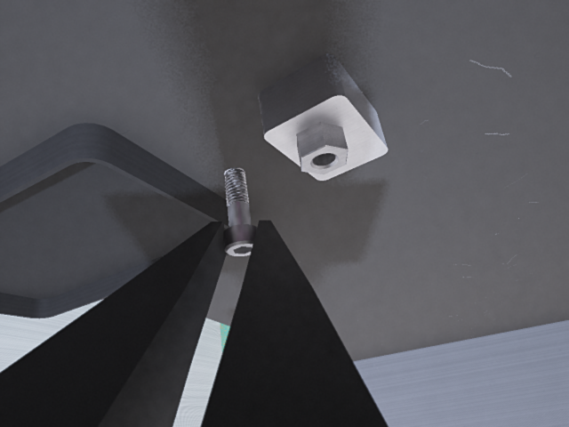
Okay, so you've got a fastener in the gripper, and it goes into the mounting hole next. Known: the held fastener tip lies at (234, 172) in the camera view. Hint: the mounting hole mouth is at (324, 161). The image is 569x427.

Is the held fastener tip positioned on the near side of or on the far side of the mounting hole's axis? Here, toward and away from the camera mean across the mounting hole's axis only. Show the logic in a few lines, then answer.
Tip at (234, 172), mounting hole at (324, 161)
Gap along the axis ≈ 0.2 mm
Pushed straight in, it lands at (234, 172)
Its miss has a component of 4.0 px to the near side
Scale that way ≈ 1.44 px/mm
Offset = 4.0 / 1.44 = 2.8 mm
=> Near side
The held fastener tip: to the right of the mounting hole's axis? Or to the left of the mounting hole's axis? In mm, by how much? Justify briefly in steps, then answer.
Tip at (234, 172), mounting hole at (324, 161)
Gap along the axis ≈ 0.2 mm
Pushed straight in, it lands at (234, 172)
Its miss has a component of 90.5 px left
Scale that way ≈ 2.67 px/mm
Offset = 90.5 / 2.67 = 33.9 mm
=> Left, 33.9 mm
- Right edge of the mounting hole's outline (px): (336, 159)
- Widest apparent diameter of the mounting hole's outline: 24 px
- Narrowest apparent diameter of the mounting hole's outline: 13 px
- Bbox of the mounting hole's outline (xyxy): [312, 154, 336, 167]
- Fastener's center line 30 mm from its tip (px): (242, 246)
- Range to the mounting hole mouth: 16.4 cm
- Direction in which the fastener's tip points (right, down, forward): [-0.14, -0.89, 0.44]
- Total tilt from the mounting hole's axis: 0 degrees
